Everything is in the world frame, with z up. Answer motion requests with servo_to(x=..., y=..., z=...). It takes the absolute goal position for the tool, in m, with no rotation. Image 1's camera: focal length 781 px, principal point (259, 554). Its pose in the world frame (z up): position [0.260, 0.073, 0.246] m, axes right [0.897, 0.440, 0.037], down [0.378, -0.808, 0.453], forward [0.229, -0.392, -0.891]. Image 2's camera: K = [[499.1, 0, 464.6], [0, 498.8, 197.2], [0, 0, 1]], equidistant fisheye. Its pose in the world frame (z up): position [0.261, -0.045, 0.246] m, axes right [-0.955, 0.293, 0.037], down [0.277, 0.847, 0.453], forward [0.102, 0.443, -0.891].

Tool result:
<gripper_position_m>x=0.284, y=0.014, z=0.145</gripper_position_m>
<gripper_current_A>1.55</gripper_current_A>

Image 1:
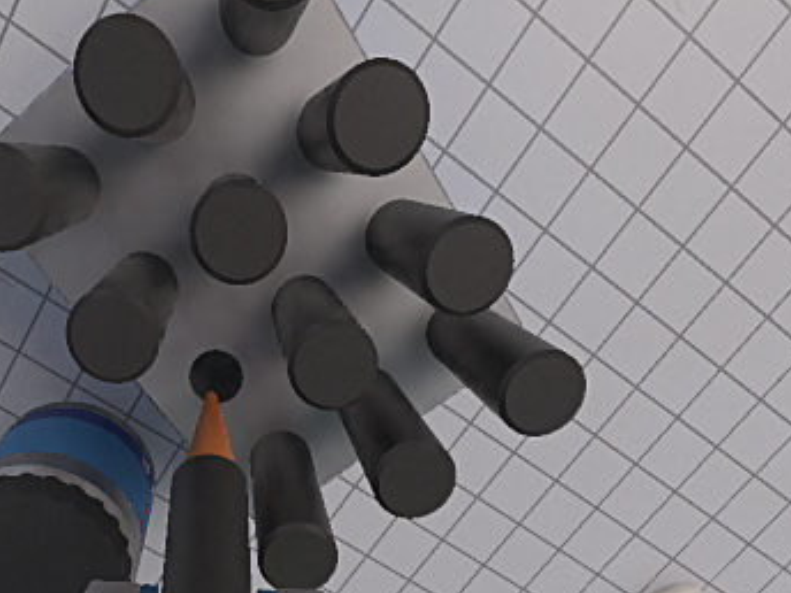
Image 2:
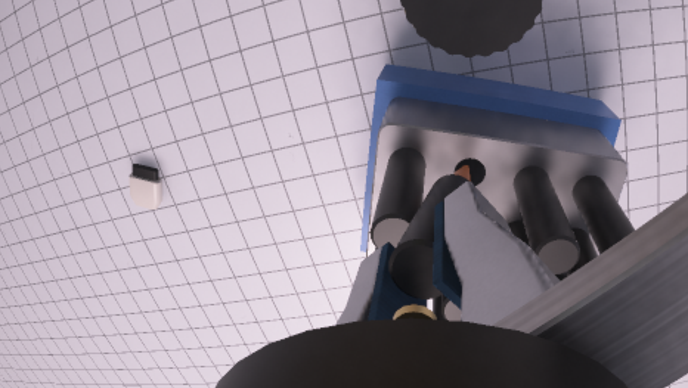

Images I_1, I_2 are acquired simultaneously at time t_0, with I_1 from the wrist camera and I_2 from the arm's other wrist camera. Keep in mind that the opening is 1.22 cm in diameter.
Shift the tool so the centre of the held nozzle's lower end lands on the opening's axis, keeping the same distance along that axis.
servo_to(x=0.283, y=0.018, z=0.145)
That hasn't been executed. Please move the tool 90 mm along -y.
servo_to(x=0.284, y=-0.076, z=0.145)
